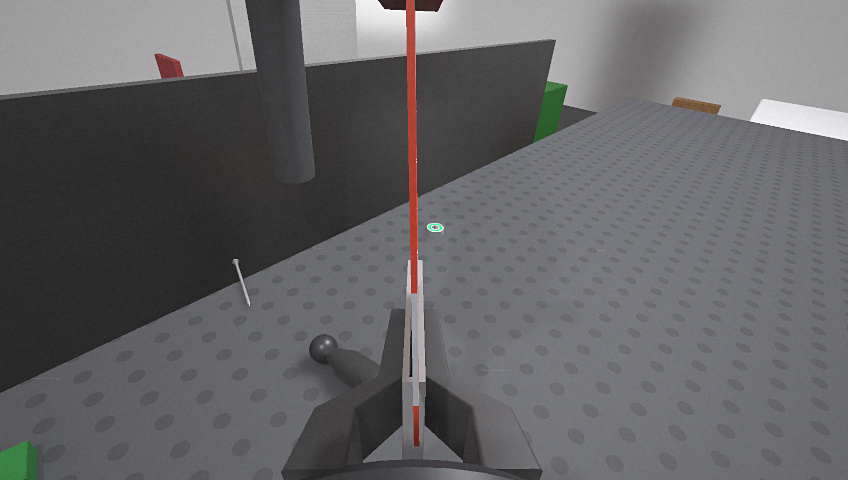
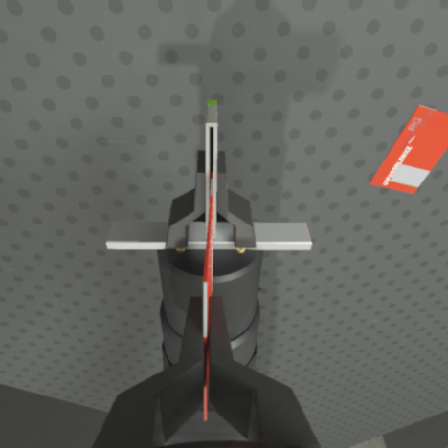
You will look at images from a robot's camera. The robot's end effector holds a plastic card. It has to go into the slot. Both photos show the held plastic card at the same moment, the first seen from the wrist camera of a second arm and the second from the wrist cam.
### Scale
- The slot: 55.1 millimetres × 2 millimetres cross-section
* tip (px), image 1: (416,347)
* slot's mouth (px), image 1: (414,305)
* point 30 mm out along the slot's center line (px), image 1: (415,204)
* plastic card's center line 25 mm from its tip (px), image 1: (415,247)
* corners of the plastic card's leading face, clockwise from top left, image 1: (415,295), (418,295), (419,440), (413,440)
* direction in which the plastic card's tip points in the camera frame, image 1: [0.00, 0.94, 0.34]
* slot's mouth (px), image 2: (211,185)
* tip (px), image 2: (212,224)
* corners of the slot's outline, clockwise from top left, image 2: (209,127), (214,127), (213,234), (208,234)
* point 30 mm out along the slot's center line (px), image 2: (211,216)
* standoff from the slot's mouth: 2 mm
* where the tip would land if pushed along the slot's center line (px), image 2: (212,222)
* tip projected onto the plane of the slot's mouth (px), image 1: (416,353)
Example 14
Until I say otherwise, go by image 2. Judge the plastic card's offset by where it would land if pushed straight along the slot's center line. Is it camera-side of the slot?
No.
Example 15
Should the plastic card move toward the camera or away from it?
toward
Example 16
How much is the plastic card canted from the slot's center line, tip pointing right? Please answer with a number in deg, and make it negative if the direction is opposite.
+1
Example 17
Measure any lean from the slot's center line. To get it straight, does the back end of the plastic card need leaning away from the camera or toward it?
Away from the camera
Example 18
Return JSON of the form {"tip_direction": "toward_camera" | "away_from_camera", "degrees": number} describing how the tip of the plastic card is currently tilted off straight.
{"tip_direction": "away_from_camera", "degrees": 3}
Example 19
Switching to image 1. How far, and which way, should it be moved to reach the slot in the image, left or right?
1 mm left
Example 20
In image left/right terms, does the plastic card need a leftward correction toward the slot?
Yes
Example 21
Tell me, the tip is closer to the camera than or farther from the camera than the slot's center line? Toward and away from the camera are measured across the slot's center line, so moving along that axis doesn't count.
closer
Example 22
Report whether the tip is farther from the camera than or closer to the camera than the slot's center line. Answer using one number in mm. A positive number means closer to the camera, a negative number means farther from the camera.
+20
